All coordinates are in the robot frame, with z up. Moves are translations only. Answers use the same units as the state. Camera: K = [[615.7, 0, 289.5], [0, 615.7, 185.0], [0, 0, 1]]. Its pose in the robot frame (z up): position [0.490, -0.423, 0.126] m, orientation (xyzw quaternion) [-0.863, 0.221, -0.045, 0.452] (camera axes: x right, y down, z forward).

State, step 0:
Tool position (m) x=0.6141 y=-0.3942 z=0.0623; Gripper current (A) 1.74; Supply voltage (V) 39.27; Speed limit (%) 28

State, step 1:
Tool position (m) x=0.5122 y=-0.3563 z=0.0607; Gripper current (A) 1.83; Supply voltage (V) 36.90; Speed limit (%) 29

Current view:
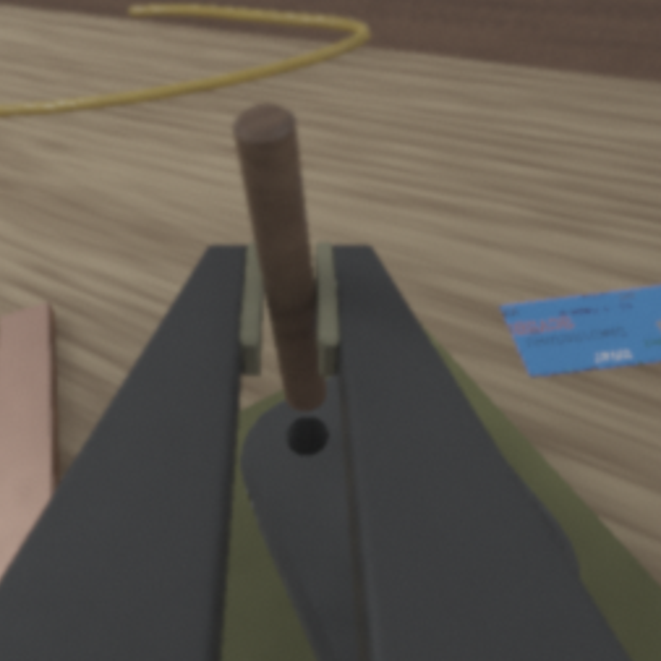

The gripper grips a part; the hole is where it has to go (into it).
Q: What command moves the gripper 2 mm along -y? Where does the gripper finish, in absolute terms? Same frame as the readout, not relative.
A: x=0.5122 y=-0.3583 z=0.0607
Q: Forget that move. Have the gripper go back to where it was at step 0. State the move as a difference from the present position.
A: x=0.1019 y=-0.0379 z=0.0016
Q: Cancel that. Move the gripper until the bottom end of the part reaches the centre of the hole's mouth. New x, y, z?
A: x=0.5106 y=-0.3577 z=0.0514
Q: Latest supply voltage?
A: 36.90 V
